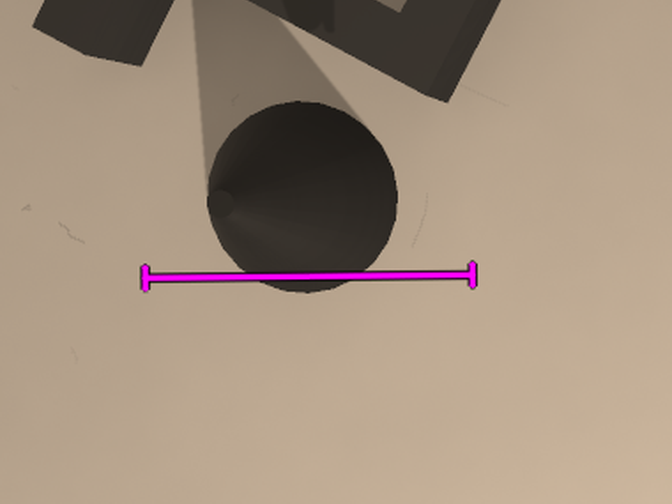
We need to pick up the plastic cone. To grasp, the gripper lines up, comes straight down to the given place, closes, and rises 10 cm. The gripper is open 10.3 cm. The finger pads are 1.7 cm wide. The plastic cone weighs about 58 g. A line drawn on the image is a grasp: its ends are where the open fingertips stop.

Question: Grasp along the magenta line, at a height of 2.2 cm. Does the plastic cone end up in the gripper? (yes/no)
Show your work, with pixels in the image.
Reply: Open fingertips: (145, 278) and (472, 274)
Way in: clear.
The fingers overlap it by 0.9 cm from their tips.
They only catch its edge, so the first finger pushes it aside.
Answer: no
